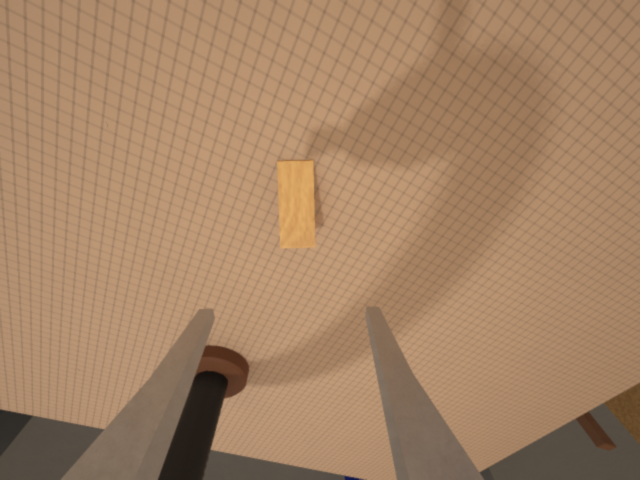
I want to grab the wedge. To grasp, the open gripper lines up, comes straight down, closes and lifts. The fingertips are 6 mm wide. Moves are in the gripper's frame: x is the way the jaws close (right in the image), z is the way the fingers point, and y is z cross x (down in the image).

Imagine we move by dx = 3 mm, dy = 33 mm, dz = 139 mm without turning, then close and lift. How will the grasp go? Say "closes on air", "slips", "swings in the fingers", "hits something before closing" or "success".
success

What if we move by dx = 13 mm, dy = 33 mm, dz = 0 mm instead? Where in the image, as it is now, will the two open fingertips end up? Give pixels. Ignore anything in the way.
(255, 363) and (387, 361)

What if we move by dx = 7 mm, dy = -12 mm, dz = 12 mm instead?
(233, 271) and (380, 269)
